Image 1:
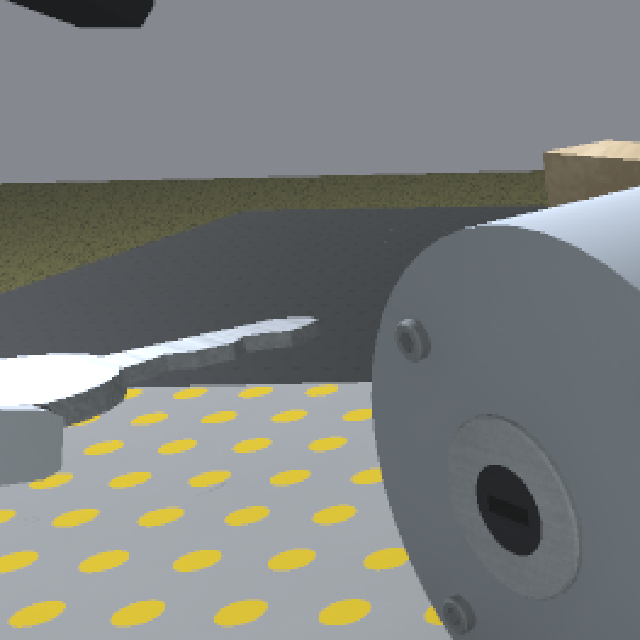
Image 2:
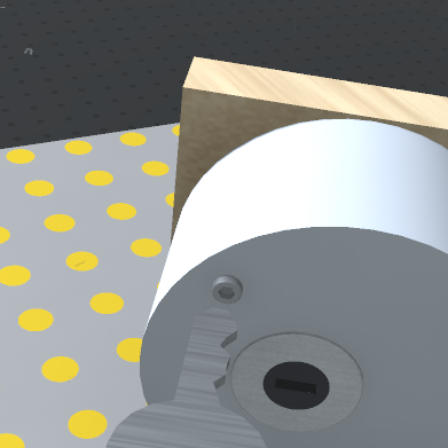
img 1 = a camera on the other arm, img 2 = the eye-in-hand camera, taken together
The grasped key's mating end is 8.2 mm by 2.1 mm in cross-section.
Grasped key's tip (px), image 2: (219, 312)
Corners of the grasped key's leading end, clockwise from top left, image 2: (213, 307), (227, 309), (226, 318), (212, 316)
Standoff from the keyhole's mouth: 14.1 mm
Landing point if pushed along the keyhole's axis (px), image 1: (403, 300)
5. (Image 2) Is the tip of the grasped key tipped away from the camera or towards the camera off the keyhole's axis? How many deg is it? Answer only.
Away, 3 degrees
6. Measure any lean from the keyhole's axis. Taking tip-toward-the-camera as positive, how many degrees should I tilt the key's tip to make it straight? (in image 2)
3 degrees
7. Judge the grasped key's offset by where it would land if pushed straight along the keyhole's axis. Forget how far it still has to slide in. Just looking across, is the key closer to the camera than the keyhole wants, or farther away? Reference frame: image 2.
closer
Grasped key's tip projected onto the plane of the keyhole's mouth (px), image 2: (229, 266)
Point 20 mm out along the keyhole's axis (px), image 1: (387, 569)
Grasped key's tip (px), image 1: (313, 325)
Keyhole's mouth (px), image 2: (296, 386)
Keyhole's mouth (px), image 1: (508, 510)
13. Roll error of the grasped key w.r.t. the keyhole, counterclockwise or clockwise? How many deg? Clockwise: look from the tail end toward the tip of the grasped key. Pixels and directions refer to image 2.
0 degrees
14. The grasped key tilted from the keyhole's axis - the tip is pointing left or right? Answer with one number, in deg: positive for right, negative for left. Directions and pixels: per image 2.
0
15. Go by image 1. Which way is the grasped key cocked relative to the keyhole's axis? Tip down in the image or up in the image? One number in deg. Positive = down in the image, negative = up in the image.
3
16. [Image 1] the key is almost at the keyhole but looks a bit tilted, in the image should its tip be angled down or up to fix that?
its tip should be angled up.
